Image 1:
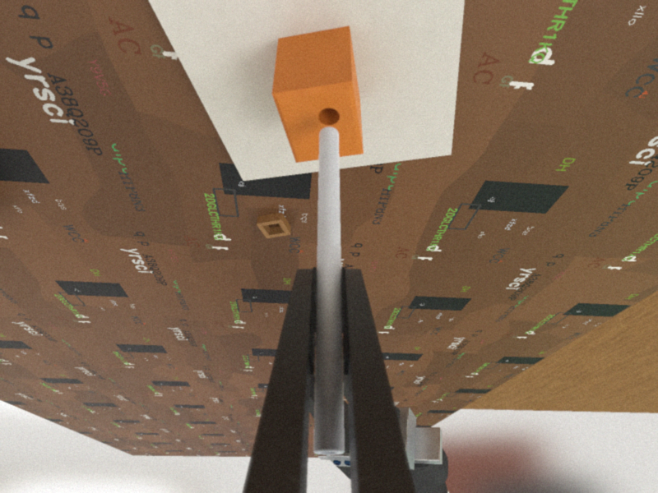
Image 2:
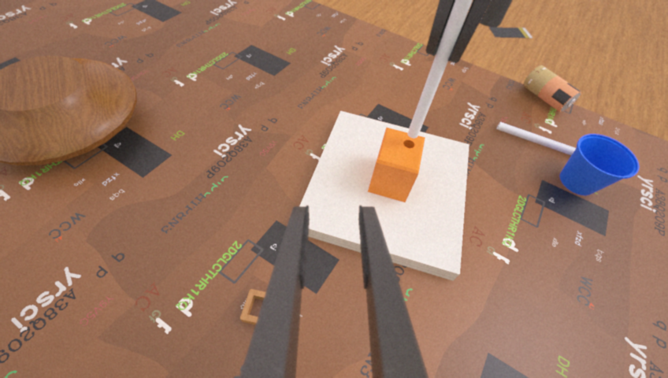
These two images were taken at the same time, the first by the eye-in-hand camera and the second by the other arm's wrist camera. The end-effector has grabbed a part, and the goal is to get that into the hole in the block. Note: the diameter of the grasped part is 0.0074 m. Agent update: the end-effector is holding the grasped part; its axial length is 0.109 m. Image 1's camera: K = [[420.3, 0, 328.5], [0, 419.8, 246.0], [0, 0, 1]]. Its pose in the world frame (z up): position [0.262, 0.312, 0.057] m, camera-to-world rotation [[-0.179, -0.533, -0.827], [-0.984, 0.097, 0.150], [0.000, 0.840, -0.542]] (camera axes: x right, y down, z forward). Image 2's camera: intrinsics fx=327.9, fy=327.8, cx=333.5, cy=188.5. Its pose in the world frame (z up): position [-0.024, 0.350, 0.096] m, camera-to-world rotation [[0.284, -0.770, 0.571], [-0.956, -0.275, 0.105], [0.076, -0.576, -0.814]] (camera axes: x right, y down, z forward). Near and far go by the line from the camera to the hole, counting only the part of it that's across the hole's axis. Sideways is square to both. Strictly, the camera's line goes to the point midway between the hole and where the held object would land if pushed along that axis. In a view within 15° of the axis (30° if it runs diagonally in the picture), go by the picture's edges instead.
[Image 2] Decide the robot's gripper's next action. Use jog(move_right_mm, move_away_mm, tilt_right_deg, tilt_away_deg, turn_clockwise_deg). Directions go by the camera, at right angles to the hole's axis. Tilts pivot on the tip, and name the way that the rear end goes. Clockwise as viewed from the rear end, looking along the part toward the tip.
jog(0.0, 0.0, 0, 0, 0)
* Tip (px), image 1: (329, 134)
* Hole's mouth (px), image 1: (329, 116)
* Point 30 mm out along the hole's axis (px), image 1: (329, 173)
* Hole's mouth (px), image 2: (409, 144)
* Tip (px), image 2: (412, 134)
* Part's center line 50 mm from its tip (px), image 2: (436, 73)
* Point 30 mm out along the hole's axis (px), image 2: (421, 112)
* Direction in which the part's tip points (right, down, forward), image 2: [-0.08, 0.58, 0.81]
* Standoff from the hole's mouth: 9.9 mm
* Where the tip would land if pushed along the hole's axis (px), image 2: (409, 144)
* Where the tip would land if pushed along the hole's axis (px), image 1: (329, 116)
